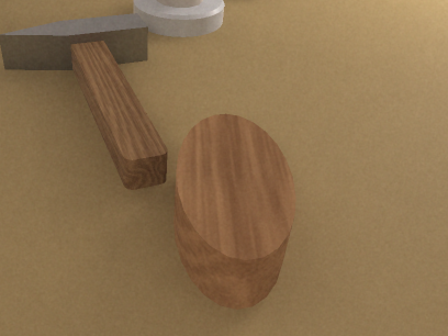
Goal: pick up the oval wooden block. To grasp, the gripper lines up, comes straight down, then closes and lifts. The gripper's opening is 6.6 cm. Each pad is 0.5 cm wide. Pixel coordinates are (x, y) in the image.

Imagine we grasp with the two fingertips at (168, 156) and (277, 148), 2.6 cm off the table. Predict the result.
It's held firmly, and lifts cleanly.
